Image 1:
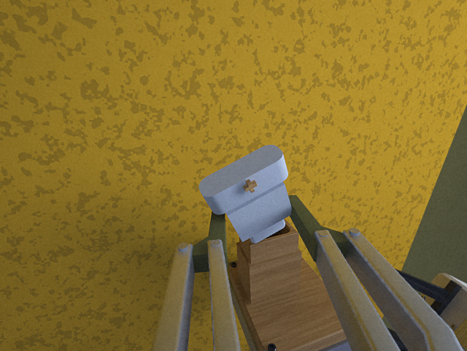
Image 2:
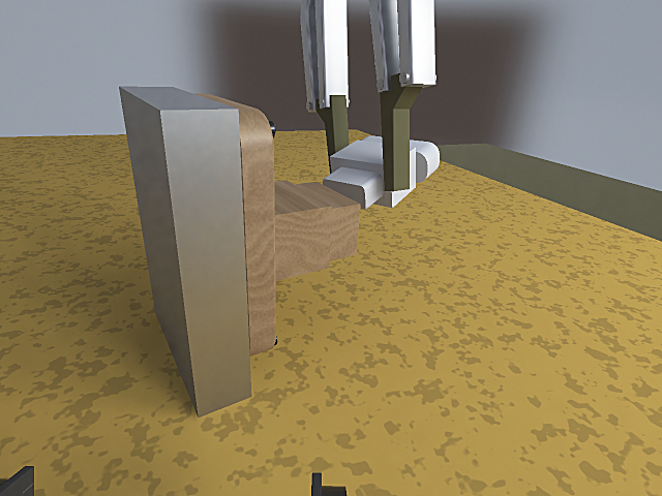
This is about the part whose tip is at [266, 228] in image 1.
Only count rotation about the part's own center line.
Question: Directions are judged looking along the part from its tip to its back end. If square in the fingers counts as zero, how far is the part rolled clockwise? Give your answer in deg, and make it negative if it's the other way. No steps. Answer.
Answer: 16

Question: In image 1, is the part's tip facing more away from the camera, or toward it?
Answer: away

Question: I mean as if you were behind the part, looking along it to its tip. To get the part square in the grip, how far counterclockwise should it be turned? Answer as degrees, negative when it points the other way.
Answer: -16
